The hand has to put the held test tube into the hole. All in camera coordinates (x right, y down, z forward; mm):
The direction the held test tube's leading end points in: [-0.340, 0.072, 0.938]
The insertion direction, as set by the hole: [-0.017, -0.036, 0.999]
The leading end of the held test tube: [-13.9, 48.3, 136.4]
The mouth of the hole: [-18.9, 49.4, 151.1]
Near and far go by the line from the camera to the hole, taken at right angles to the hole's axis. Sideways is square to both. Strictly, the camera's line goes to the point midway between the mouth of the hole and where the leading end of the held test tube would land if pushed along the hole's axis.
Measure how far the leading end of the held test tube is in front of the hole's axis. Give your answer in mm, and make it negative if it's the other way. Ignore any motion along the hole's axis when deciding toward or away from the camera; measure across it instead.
3
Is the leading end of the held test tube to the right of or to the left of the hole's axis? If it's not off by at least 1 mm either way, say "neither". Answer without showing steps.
right
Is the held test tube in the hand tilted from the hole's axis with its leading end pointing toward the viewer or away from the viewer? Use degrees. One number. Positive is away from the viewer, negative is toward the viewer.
11
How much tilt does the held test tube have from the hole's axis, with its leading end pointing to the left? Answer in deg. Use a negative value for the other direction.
17
